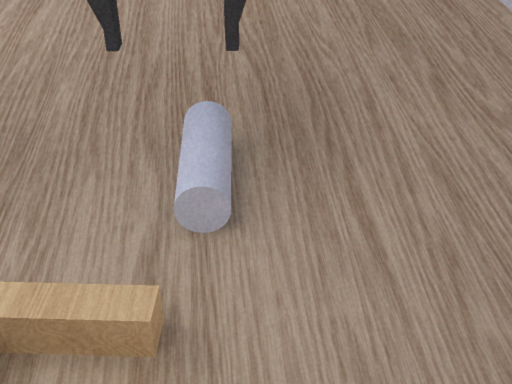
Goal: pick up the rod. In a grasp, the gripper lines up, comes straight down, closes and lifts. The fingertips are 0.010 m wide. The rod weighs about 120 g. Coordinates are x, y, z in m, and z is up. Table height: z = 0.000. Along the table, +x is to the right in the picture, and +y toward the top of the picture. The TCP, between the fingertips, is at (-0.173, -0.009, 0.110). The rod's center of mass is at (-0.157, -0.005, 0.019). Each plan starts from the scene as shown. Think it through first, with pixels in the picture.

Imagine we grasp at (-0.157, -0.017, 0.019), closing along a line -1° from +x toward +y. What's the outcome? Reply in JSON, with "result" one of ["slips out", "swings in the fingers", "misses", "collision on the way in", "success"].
Open fingertips: (156, 170) and (252, 170)
Their height above the table: 0.019 m
Way in: clear.
The fingers overlap it by 0.019 m from their tips.
Width at the pads: 0.037 m
Once gripped, the pads press on it about 5° from head-on.
Weight: about 120 g
Center of mass: (205, 161), 0.012 m horizontally from the middle of where it's gripped
The pads can hold that.
Answer: {"result": "success"}

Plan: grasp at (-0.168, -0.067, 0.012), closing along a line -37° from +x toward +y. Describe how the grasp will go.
Open fingertips: (146, 202) and (224, 239)
Their height above the table: 0.012 m
Way in: clear.
The fingers overlap it by 0.024 m from their tips.
They only catch its edge, so the first finger pushes it aside.
Answer: A finger catches its edge, and pushes it aside.

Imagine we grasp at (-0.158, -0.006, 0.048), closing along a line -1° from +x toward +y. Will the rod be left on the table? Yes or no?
Open fingertips: (153, 128) and (250, 127)
Their height above the table: 0.048 m
Way in: clear.
Between the pads: nothing. They close 0.010 m short of it.
Answer: Yes

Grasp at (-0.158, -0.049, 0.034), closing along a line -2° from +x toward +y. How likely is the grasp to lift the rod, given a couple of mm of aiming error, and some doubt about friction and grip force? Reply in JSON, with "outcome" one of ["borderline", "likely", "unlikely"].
Open fingertips: (148, 178) and (250, 178)
Their height above the table: 0.034 m
Way in: clear.
The fingers overlap it by 0.004 m from their tips.
They meet a corner or a slope.
That's too steep for friction to hold.
Answer: {"outcome": "unlikely"}

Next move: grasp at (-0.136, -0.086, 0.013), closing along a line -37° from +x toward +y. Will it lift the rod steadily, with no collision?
Open fingertips: (190, 218) and (275, 257)
Their height above the table: 0.013 m
Way in: a finger hits the rod at (192, 185).
Answer: No

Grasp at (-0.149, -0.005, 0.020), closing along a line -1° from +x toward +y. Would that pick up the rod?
Open fingertips: (169, 161) and (263, 161)
Their height above the table: 0.020 m
Way in: clear.
The fingers overlap it by 0.018 m from their tips.
Width at the pads: 0.037 m
Once gripped, the pads press on it about 5° from head-on.
Weight: about 120 g
Center of mass: (205, 161), 0.001 m horizontally from the middle of where it's gripped
The pads can hold that.
Answer: Yes

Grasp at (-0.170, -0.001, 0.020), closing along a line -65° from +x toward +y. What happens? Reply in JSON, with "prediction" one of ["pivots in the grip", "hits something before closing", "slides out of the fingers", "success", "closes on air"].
Open fingertips: (173, 137) and (206, 181)
Their height above the table: 0.020 m
Way in: a finger hits the rod at (202, 160).
Answer: {"prediction": "hits something before closing"}
